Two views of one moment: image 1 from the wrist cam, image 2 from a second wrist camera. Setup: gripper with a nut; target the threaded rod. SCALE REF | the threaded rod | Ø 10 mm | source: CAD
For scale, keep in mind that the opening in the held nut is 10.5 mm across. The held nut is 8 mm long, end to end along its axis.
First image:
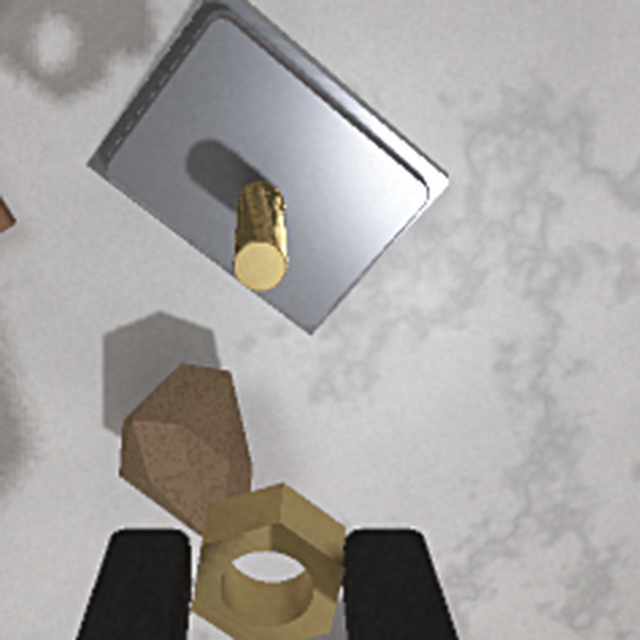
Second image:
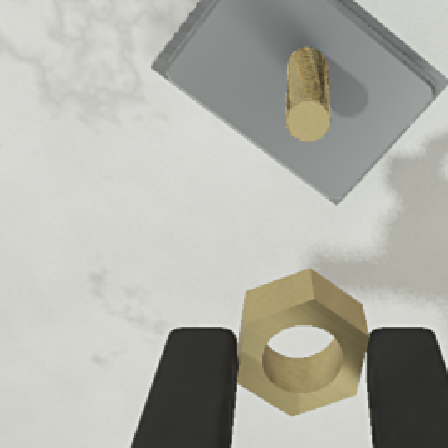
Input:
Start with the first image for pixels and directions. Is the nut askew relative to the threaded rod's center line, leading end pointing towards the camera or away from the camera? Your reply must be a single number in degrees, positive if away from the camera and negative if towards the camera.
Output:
-1
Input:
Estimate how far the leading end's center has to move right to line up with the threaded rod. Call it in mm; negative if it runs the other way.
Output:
-1.8
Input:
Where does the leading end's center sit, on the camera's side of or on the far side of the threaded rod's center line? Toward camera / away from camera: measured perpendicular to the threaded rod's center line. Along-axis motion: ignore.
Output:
Far side
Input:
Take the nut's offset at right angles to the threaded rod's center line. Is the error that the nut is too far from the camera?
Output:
Yes
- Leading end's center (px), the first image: (270, 546)
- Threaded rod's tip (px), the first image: (259, 266)
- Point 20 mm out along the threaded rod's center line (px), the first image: (259, 308)
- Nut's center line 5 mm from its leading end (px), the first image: (268, 571)
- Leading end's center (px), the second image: (299, 325)
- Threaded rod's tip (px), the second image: (308, 121)
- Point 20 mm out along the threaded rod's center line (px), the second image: (308, 158)
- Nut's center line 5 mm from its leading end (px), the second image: (301, 345)
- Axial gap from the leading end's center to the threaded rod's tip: 85.3 mm
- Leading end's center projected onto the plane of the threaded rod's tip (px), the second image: (300, 106)
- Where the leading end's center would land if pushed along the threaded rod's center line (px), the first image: (269, 283)
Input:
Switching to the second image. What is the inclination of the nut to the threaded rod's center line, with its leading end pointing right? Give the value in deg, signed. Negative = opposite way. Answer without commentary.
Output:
-3
